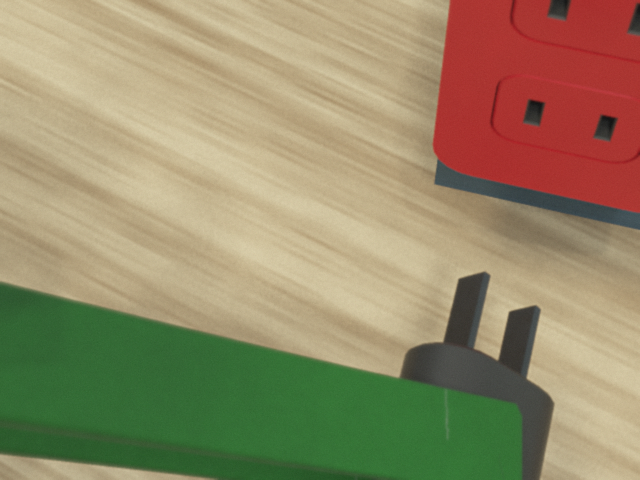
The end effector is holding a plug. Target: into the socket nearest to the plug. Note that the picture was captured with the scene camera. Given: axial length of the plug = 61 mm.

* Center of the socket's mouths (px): [569, 120]
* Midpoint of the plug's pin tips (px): [500, 292]
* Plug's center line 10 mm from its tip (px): [488, 344]
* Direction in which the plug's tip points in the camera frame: [0.26, -0.86, 0.44]
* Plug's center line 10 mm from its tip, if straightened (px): [488, 344]
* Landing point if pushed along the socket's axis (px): [534, 138]
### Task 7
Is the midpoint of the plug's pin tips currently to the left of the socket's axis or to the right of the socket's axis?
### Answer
Left
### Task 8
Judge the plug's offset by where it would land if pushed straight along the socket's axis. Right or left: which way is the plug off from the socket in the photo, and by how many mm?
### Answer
Left, 5.3 mm
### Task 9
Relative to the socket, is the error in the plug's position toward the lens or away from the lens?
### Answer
Away from the lens
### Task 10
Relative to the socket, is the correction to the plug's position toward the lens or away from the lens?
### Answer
Toward the lens
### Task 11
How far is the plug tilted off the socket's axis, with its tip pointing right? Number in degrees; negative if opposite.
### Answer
0.0
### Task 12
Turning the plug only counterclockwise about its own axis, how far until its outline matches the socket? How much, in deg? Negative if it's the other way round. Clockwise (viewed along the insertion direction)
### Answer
40.4
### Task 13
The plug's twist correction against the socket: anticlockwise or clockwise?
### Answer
The twist correction is anticlockwise.
